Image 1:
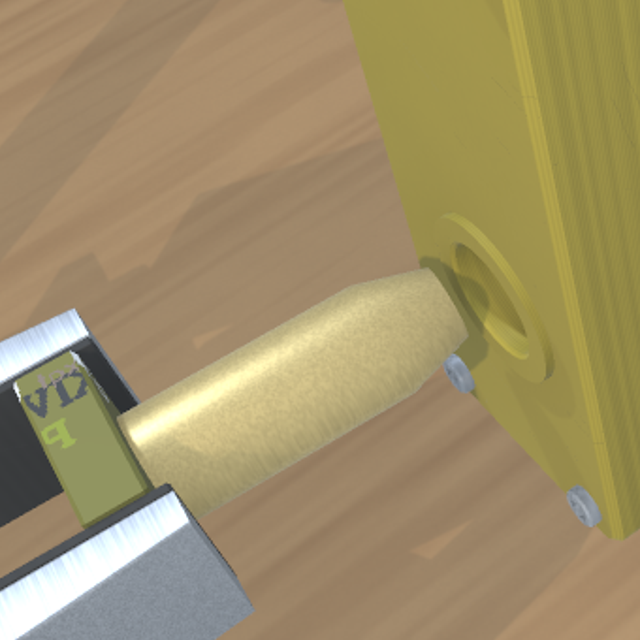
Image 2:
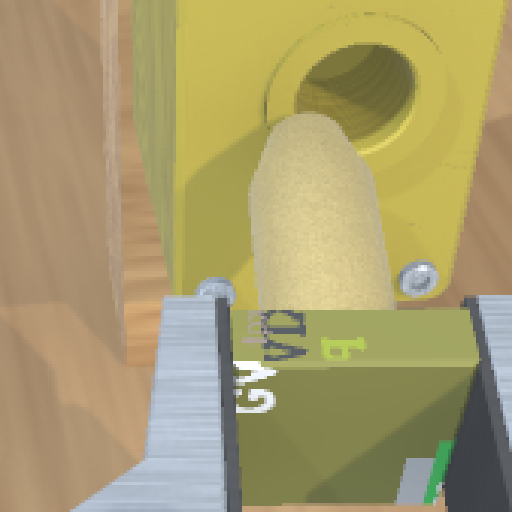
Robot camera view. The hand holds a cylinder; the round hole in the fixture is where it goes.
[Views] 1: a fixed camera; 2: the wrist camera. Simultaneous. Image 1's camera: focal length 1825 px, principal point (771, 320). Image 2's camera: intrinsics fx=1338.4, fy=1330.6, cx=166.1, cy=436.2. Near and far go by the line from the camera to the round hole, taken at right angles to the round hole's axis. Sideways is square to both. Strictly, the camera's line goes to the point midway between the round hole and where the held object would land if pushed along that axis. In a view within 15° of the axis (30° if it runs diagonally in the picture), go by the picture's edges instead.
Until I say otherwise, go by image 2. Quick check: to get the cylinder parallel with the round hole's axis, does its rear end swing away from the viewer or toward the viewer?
Toward
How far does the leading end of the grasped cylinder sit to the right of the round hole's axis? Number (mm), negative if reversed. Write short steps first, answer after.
Leading end at (305, 144), round hole at (356, 102)
Gap along the axis ≈ 2.3 mm
Pushed straight in, it lands at (301, 134)
Its miss has a component of 63.3 px to the left
Scale that way ≈ 8.41 px/mm
Offset = 63.3 / 8.41 = 7.5 mm
So: -7.5
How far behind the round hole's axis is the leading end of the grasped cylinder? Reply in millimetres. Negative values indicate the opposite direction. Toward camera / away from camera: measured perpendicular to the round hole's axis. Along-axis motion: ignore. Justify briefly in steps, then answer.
Image 2: leading end at (305, 144), round hole at (356, 102)
Image 1: leading end at (447, 302), round hole at (489, 301)
Let g be the gap along the axis, d the offset away from image 2's camera, and s the offset to the right in image 2
s ≈ -7.5 mm
In image 2 it looks 2.0 mm out along the axis: 0.58 g + 0.81 d + 0.03 s = 2.0
In image 1 it looks 4.2 mm out along the axis: 0.96 g + 0.12 d - 0.24 s = 4.2
Solving: g = 2.4 mm, d = 1.1 mm
So: 1.1
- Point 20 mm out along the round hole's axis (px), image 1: (340, 393)
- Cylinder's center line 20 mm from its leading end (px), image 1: (296, 388)
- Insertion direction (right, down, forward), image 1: [0.77, -0.51, 0.39]
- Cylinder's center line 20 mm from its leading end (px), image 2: (320, 259)
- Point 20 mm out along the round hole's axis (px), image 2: (398, 199)
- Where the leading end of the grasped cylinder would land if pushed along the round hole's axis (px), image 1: (463, 292)
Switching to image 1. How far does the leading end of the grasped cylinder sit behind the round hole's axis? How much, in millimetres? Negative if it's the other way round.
7.2
